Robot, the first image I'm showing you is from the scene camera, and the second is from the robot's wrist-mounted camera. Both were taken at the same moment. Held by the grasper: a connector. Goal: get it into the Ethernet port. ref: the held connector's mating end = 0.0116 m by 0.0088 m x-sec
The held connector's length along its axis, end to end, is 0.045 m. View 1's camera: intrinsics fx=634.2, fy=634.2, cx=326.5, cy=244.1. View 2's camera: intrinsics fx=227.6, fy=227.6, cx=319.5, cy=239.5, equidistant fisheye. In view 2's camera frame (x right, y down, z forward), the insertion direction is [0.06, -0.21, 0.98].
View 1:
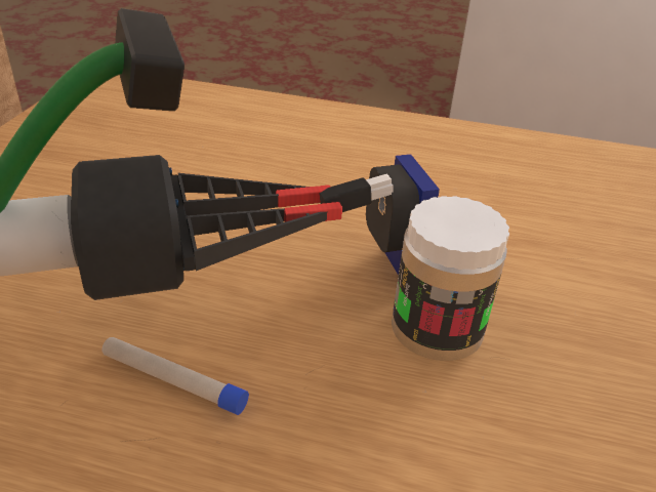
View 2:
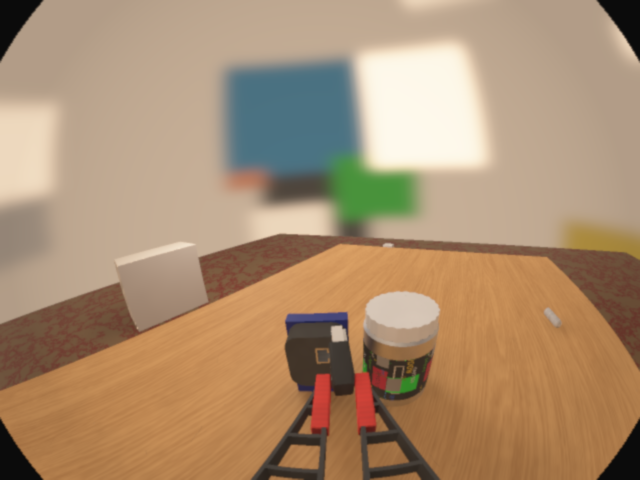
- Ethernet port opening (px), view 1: (381, 203)
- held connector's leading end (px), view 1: (389, 184)
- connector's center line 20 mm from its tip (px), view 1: (360, 192)
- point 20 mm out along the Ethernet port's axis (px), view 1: (353, 206)
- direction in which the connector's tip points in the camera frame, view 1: [0.93, -0.29, 0.23]
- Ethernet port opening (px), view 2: (322, 356)
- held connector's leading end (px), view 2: (336, 332)
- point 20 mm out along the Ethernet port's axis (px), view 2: (320, 375)
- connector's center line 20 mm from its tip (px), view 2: (339, 355)
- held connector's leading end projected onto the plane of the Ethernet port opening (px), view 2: (336, 331)
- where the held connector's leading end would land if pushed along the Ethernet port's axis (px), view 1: (391, 183)
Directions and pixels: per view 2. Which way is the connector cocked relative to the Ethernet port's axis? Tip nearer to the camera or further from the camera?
nearer
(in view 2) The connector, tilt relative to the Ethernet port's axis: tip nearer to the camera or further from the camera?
nearer
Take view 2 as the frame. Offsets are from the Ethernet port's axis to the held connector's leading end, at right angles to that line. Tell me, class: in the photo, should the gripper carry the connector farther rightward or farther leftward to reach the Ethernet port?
It should carry it farther leftward.
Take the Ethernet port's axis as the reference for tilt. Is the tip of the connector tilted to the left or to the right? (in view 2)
The tip is tilted to the left.
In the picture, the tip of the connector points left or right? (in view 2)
left
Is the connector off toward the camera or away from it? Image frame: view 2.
toward
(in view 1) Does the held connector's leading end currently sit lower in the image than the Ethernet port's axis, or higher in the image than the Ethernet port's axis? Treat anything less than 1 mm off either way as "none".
higher
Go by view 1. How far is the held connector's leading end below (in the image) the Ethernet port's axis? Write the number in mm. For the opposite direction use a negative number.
-12
